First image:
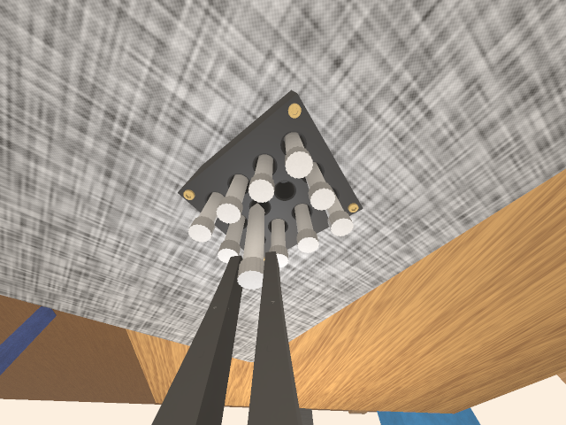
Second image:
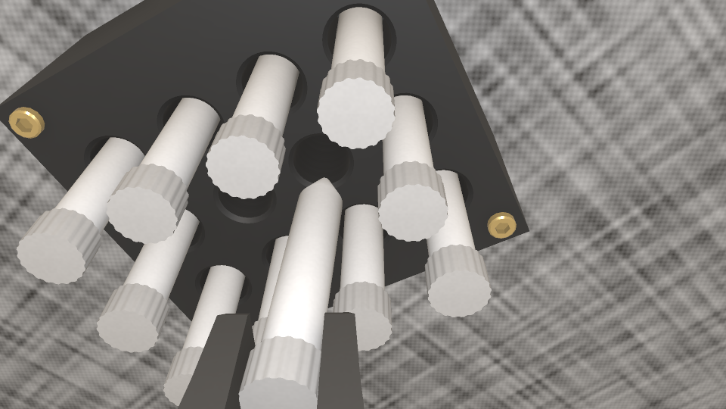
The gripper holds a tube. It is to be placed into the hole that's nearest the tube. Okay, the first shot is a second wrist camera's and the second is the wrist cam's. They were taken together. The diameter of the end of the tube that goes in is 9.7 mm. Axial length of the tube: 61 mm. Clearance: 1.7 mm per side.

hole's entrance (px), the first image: x=260, y=207
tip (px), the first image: x=257, y=204
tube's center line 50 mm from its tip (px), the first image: x=253, y=260
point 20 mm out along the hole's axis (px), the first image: x=257, y=224
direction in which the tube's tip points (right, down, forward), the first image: [-0.06, -0.57, 0.82]
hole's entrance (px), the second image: x=321, y=162
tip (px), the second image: x=324, y=182
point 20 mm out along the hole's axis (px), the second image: x=314, y=212
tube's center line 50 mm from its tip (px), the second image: x=291, y=346
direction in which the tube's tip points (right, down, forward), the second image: [0.04, -0.56, 0.83]
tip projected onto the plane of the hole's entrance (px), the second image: x=325, y=176
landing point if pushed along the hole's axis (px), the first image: x=257, y=202

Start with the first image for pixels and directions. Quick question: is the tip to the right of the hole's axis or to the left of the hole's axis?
left

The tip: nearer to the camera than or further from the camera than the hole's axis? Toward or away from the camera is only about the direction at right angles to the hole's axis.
nearer

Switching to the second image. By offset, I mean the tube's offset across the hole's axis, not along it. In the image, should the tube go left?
Yes

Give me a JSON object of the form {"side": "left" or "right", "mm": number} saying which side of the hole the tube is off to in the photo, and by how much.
{"side": "right", "mm": 1.3}
